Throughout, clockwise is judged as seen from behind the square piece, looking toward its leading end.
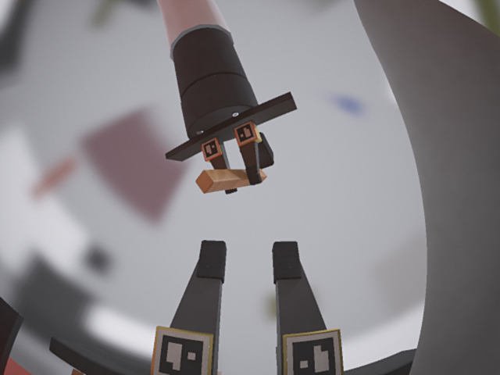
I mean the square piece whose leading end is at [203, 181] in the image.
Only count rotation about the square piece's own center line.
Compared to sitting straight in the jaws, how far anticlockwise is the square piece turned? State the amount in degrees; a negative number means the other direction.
-24

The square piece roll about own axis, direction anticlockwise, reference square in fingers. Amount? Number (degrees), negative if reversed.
-24
